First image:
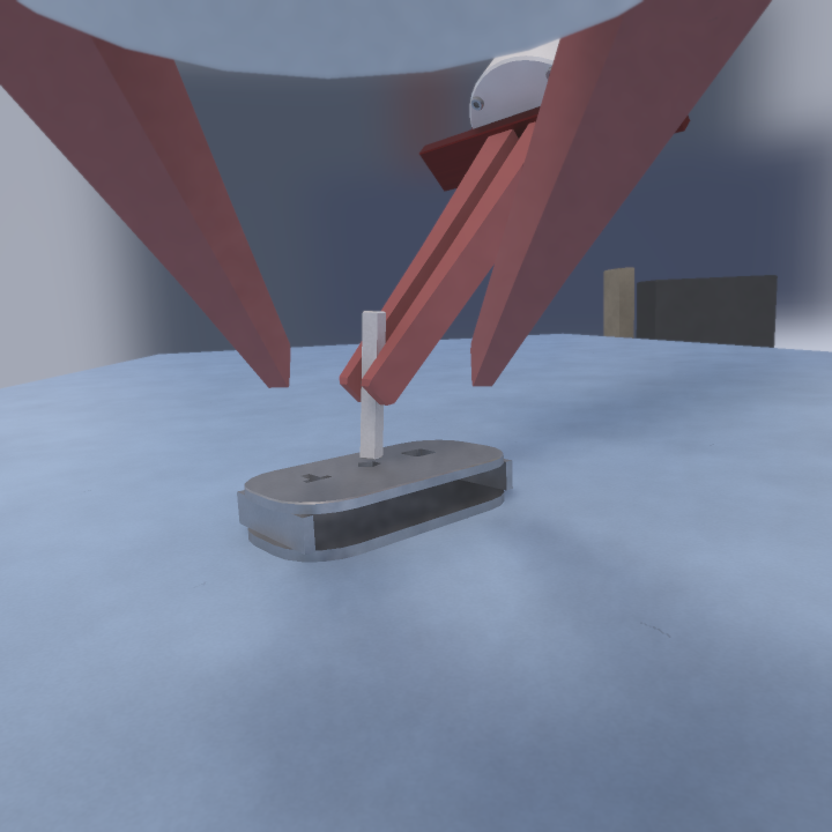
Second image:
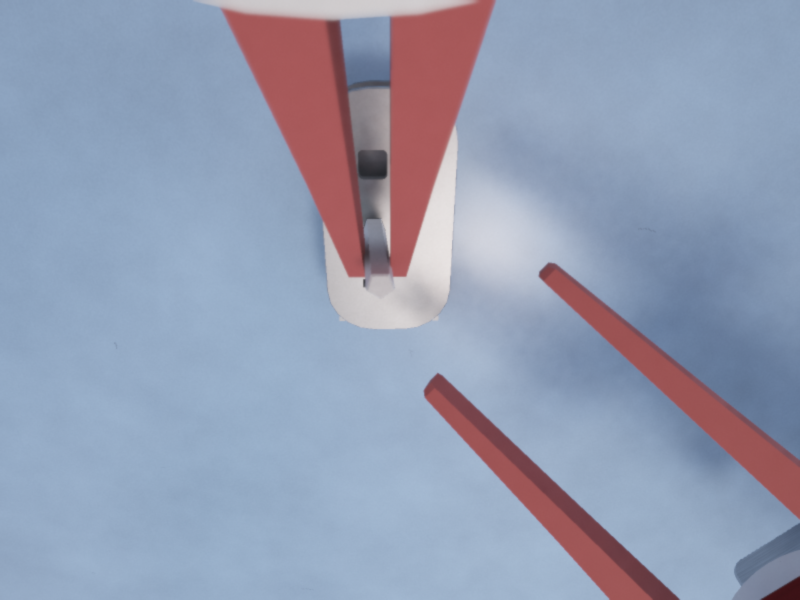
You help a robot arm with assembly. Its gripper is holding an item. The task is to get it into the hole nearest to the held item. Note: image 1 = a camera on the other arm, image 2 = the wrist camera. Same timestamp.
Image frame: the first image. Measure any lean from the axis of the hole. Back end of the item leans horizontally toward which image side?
Right
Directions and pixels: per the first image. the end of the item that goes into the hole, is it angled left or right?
left
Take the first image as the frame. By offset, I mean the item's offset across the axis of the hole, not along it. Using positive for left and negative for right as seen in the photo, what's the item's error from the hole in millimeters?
-0.6 mm
